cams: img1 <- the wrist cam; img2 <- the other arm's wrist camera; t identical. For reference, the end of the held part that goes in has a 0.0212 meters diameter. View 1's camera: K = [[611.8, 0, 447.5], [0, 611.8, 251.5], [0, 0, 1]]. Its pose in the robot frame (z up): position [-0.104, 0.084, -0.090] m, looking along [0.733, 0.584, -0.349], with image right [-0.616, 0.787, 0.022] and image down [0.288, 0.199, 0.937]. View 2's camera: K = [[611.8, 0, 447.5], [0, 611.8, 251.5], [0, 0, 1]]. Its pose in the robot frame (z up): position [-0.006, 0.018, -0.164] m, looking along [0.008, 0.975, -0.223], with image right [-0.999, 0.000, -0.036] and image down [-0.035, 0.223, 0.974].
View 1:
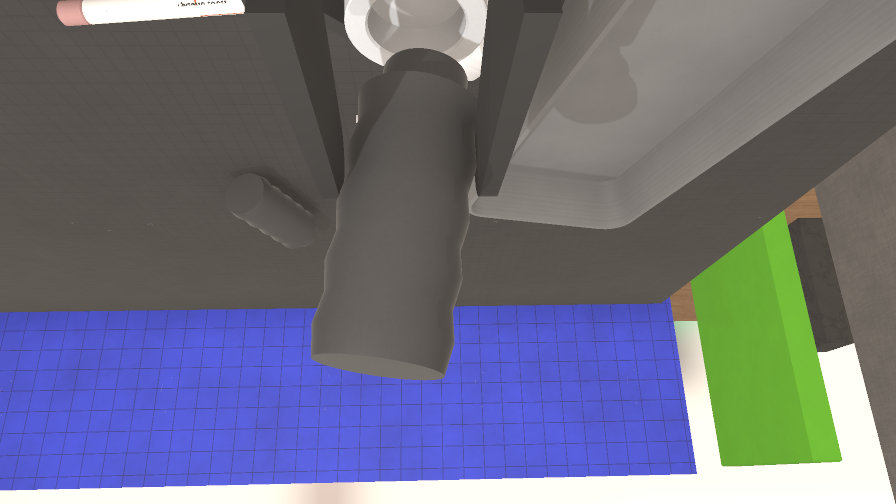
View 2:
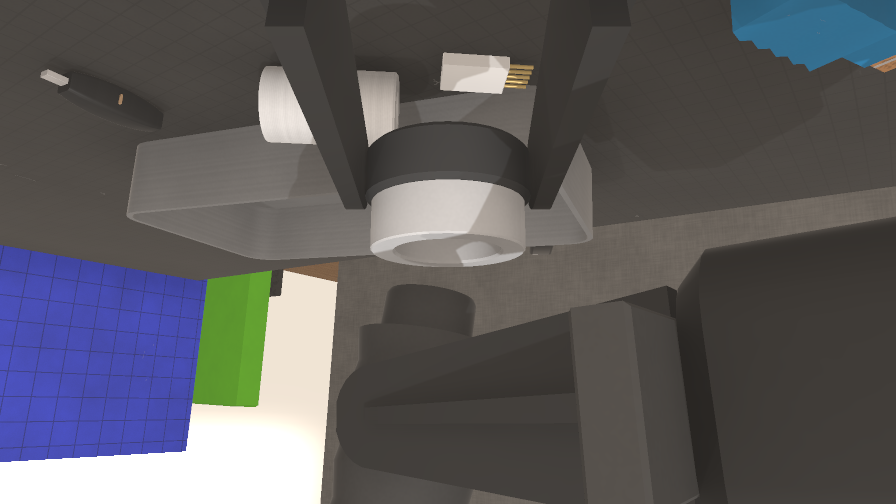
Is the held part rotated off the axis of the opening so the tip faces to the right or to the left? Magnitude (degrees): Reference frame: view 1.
9.7° right
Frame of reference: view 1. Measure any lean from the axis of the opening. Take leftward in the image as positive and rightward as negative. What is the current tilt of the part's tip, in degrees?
-9.7°
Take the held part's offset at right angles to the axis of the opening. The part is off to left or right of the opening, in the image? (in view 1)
Right
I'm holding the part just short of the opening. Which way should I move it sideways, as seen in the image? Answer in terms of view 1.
Left.
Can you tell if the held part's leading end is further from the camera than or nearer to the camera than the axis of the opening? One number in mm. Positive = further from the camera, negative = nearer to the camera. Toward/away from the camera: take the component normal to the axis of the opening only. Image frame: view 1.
6
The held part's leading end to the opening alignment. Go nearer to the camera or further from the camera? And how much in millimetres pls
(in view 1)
6 mm nearer
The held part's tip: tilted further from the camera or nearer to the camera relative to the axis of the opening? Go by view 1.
Nearer
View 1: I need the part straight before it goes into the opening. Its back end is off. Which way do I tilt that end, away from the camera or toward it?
Toward the camera.
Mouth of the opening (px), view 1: (417, 26)
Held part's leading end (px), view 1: (426, 74)
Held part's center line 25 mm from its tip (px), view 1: (411, 163)
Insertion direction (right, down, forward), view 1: [-0.04, -0.93, 0.37]
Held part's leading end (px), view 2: (431, 297)
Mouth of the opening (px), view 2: (447, 252)
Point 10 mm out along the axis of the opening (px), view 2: (447, 295)
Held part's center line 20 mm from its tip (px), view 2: (418, 383)
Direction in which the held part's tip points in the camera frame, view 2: [0.14, -0.94, 0.32]
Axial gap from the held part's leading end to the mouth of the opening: 10 mm
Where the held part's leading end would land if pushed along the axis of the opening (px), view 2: (432, 257)
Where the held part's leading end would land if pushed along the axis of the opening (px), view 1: (425, 43)
